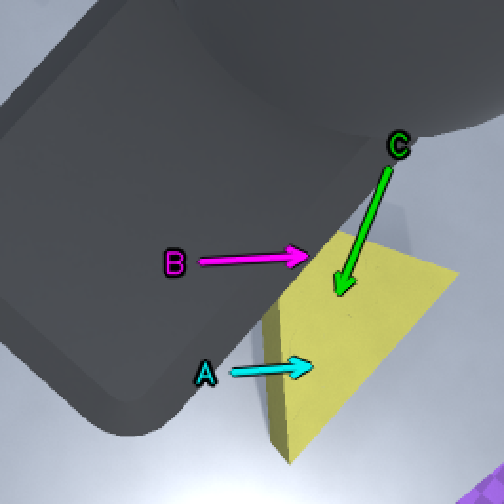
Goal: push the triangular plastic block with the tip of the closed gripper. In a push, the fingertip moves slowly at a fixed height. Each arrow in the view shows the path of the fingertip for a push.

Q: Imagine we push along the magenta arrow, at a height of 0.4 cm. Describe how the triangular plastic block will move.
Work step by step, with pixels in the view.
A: The push goes from (201, 261) to (304, 256).
In the view, it goes mostly right.
The center of mass is at (326, 313). Projected to the push's height, it's at (316, 313).
The push's line passes above the center of mass.
Pushing right, above the center of mass, turns it clockwise.
Answer: It slides, and turns clockwise by about 30° (seen from above).
